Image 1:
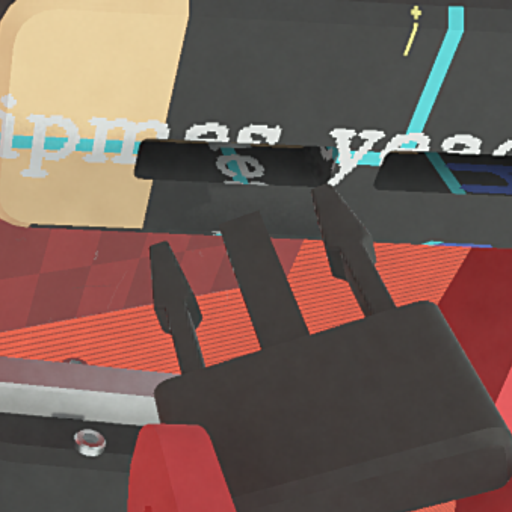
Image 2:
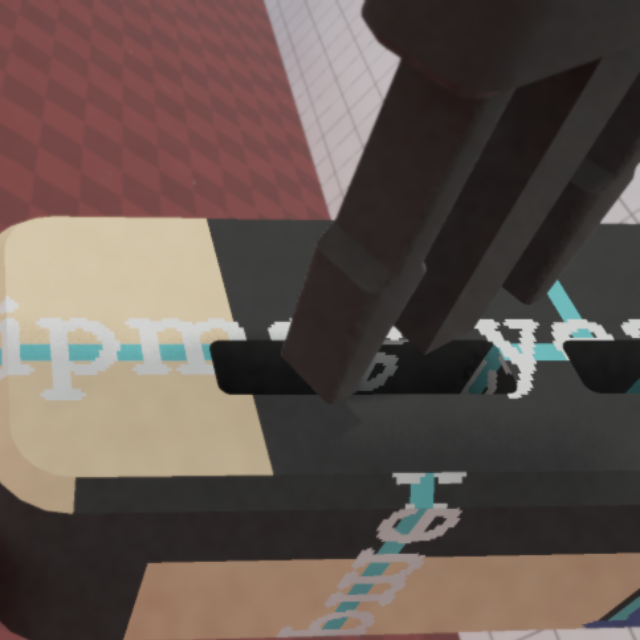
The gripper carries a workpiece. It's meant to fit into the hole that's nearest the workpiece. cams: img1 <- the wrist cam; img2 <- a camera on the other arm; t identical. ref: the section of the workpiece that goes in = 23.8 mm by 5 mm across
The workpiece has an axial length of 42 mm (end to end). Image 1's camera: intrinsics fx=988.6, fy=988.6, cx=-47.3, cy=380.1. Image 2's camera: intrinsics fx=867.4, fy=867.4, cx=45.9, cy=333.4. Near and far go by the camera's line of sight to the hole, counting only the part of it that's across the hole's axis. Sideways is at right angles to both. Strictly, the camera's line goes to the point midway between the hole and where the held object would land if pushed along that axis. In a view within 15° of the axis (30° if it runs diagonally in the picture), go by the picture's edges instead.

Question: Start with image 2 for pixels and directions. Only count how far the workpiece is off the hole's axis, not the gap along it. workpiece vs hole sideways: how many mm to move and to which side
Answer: 2.0 mm, left
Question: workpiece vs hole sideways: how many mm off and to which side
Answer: 2.0 mm, right
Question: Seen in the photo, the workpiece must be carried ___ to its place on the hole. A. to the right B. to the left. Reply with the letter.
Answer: B
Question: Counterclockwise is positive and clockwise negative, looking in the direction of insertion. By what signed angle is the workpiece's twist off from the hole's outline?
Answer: +27°
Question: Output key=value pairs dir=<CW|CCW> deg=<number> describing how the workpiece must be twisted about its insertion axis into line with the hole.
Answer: dir=CW deg=27
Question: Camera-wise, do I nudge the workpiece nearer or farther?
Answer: farther
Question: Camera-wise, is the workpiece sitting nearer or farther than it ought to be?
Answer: nearer
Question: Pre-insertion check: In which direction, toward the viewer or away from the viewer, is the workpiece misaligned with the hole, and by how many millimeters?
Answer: Toward the viewer, 3.1 mm
